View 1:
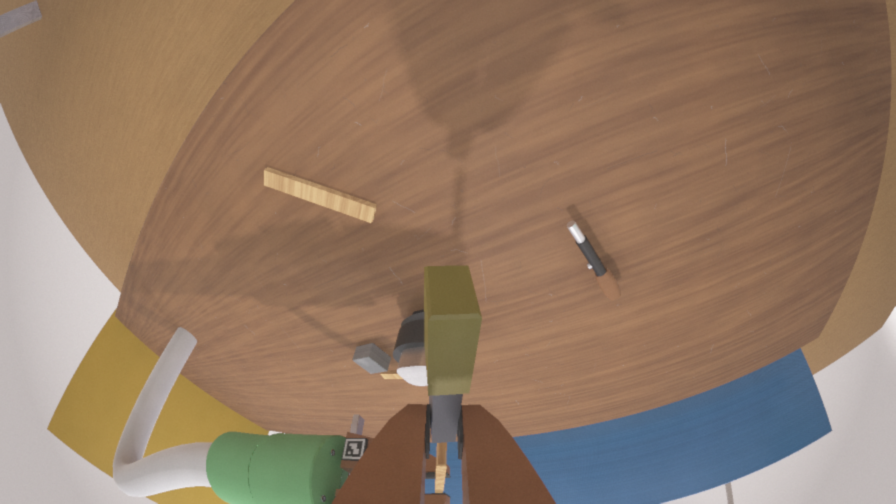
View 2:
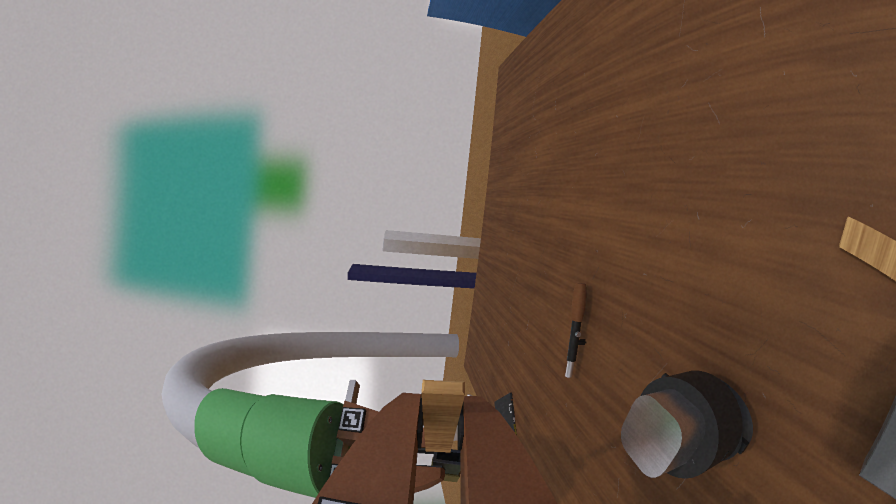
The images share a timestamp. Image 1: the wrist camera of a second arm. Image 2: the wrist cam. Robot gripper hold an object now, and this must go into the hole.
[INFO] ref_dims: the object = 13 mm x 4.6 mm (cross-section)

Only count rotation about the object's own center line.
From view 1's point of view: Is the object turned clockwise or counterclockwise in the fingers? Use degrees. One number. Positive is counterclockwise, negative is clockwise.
0
